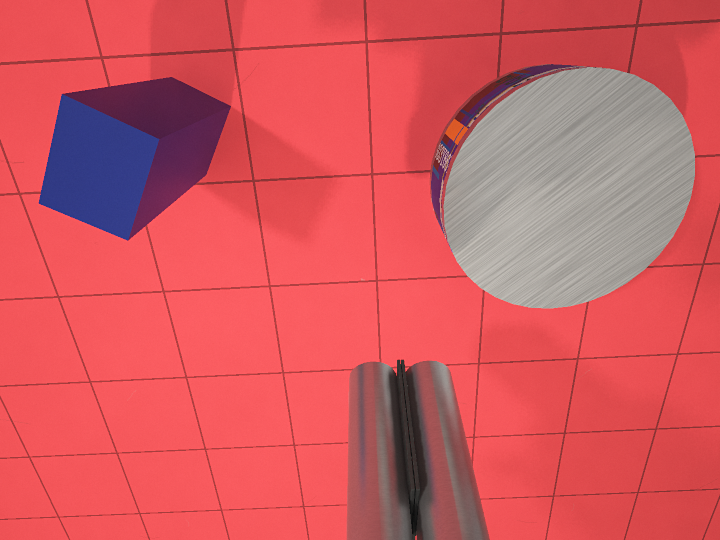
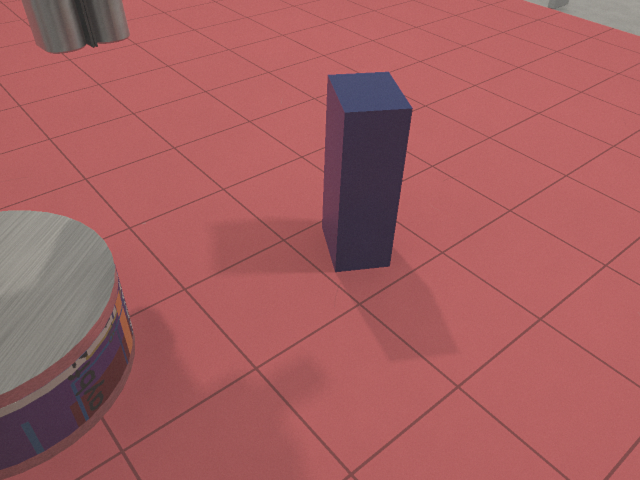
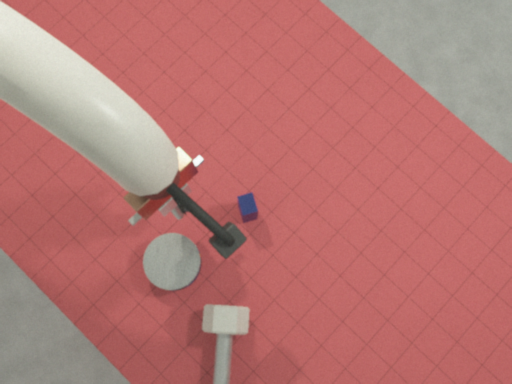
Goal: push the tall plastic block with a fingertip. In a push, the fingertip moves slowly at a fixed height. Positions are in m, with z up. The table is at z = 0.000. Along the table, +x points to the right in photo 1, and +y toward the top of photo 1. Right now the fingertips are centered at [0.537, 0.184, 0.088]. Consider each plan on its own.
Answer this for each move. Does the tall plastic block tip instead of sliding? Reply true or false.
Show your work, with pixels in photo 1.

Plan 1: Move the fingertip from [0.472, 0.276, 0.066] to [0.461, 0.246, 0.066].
Center of mass: [153, 145]
Path: [125, 13] to [111, 146]
The push is 0.066 m up, and the edge of the base is 0.015 m past the center of mass.
Tipping takes table friction over about 0.2, and most tables have more.
Answer: true

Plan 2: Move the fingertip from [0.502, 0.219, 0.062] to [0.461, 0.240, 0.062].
Center of mass: [153, 145]
Path: [278, 235] to [121, 165]
The push is 0.062 m up, and the edge of the base is 0.012 m past the center of mass.
Tipping takes table friction over about 0.2, and most tables have more.
Answer: true
